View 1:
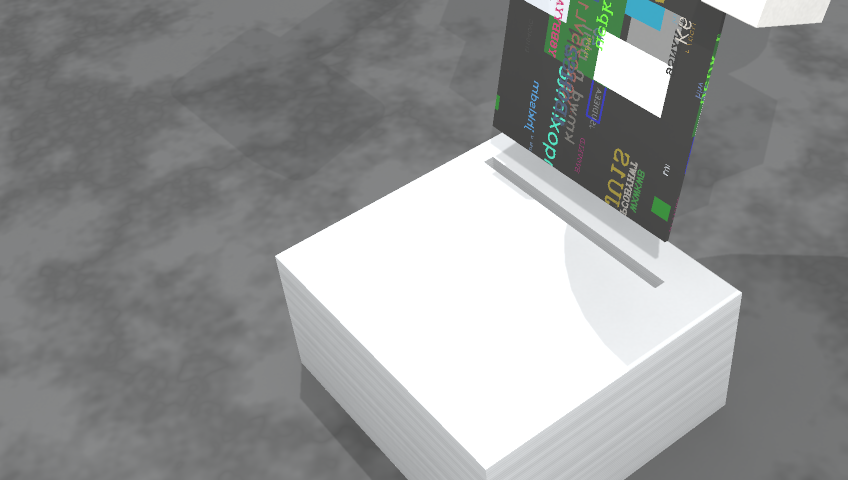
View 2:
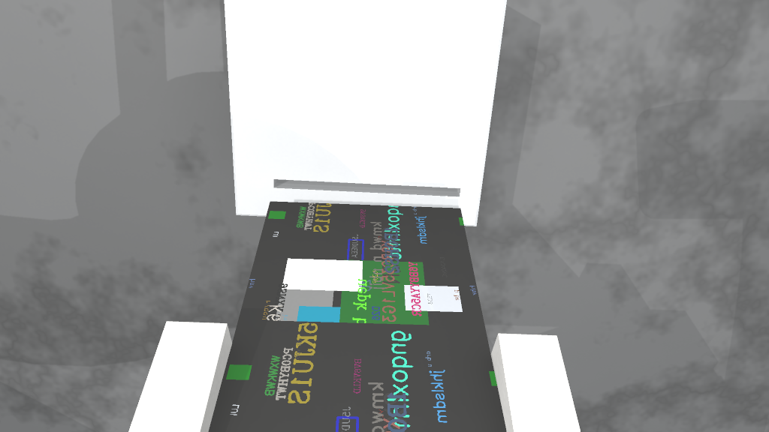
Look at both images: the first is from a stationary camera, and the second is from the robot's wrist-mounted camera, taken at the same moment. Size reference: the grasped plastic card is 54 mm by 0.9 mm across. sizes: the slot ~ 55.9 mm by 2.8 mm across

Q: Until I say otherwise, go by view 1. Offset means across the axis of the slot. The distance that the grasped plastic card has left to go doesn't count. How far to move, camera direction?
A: 0.9 mm toward the camera.
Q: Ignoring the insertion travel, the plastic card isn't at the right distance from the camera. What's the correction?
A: Bring it closer to the camera.
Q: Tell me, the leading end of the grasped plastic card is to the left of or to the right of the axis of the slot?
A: right
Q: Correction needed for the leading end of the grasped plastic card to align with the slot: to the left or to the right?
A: left
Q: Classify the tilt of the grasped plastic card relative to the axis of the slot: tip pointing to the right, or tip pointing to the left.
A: left
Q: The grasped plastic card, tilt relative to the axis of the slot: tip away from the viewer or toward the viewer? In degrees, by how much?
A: toward, 9°
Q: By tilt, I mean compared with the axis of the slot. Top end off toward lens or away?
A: away
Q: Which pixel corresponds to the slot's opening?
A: (568, 217)
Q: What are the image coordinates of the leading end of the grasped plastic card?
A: (573, 180)
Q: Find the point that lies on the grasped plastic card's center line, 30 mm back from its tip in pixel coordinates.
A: (598, 52)
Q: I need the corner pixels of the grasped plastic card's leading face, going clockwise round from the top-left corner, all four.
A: (496, 129), (499, 128), (662, 238), (659, 239)
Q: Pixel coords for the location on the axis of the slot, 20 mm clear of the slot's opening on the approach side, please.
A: (567, 146)
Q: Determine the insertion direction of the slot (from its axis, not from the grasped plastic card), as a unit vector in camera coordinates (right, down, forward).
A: [0.09, 0.73, 0.68]
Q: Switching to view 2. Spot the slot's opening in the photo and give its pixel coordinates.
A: (367, 188)
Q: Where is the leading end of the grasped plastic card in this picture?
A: (365, 205)
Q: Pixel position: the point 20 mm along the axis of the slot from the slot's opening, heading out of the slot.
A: (366, 214)
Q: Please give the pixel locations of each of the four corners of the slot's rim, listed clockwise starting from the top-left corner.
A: (273, 179), (460, 188), (459, 196), (273, 187)
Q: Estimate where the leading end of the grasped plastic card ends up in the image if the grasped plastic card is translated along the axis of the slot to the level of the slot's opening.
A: (366, 192)
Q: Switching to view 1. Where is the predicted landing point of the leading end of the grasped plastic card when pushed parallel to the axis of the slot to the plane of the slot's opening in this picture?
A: (573, 215)
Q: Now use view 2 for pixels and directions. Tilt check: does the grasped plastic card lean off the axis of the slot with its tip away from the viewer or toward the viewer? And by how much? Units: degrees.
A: toward, 13°
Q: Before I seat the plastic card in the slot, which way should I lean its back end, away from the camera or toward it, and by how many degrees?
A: Toward the camera, by 13 degrees.
